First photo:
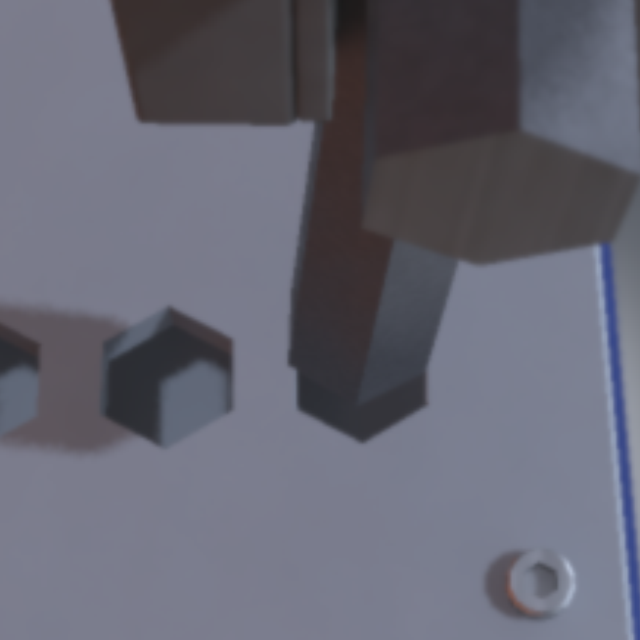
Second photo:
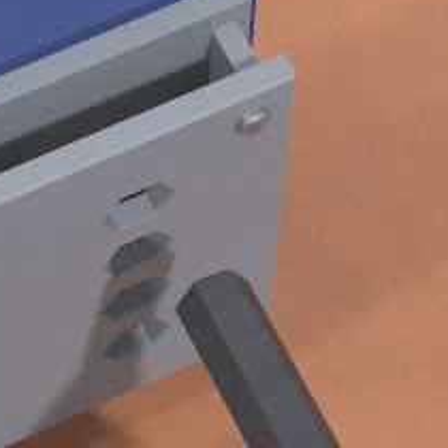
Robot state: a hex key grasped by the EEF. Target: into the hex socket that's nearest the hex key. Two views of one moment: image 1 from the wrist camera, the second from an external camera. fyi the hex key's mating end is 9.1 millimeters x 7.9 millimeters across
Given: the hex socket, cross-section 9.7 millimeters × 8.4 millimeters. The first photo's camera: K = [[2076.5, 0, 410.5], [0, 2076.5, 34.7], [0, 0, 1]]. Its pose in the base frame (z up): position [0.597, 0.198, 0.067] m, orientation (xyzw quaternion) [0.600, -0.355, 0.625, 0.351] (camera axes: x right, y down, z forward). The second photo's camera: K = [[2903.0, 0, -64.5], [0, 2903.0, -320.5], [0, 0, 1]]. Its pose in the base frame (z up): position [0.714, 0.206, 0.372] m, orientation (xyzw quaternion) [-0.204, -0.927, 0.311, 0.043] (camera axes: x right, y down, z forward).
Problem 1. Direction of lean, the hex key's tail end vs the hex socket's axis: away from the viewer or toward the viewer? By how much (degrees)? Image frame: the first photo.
Away, 1°

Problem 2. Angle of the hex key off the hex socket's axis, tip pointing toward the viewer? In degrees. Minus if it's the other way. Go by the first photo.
1

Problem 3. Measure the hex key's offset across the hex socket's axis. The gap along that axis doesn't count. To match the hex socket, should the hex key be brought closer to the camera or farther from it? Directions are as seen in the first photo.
Farther

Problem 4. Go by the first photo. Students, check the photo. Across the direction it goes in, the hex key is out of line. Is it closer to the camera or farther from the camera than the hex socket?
Closer

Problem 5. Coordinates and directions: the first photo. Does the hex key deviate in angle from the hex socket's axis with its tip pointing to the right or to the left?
Left

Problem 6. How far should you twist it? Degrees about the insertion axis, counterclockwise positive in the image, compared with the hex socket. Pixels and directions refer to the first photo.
+3

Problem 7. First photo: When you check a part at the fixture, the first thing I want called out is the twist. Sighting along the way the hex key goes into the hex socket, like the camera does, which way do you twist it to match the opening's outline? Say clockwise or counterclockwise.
counterclockwise
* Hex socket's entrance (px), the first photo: (361, 370)
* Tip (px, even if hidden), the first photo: (357, 335)
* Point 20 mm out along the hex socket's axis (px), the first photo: (358, 240)
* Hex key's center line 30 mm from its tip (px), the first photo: (412, 74)
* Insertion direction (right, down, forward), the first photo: [-0.01, 0.50, 0.87]
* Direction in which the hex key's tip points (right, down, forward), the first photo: [-0.11, 0.52, 0.85]
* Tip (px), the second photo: (209, 291)
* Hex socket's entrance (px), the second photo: (139, 207)
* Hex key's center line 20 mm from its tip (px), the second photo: (290, 440)
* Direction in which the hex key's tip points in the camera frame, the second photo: [-0.38, -0.67, 0.64]
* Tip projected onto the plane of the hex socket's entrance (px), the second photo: (159, 199)
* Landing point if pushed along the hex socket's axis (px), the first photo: (359, 410)
